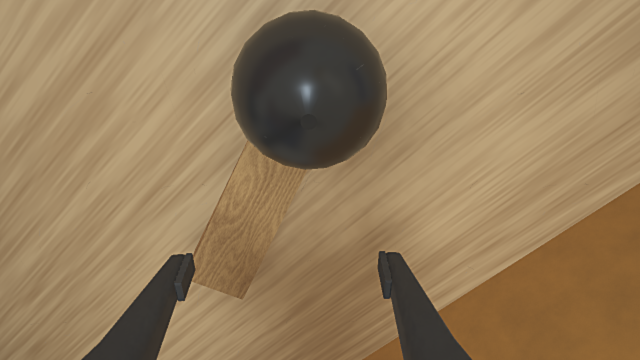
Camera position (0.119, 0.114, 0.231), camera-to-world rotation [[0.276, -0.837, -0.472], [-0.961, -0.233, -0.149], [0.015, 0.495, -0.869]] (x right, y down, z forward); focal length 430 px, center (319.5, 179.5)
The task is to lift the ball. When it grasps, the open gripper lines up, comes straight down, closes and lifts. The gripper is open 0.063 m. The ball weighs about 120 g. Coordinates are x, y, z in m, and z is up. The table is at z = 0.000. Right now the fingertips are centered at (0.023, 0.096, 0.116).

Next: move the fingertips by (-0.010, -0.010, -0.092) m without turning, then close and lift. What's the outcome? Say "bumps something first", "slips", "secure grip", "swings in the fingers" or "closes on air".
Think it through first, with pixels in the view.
Open fingertips: (251, 167) and (367, 166)
Their height above the table: 0.024 m
Way in: clear.
Between the pads: nothing. They close 0.005 m to the side of it.
Answer: closes on air

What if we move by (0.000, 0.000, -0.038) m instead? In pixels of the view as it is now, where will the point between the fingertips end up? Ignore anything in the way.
(291, 200)

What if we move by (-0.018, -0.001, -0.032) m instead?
(282, 242)

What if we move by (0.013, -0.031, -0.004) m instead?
(382, 243)
